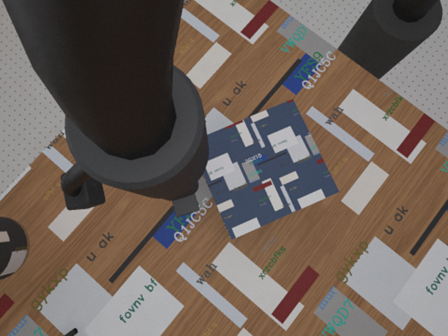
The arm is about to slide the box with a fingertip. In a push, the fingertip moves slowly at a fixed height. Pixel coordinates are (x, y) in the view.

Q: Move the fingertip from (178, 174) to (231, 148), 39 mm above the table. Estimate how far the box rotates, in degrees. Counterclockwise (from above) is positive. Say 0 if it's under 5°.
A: -20
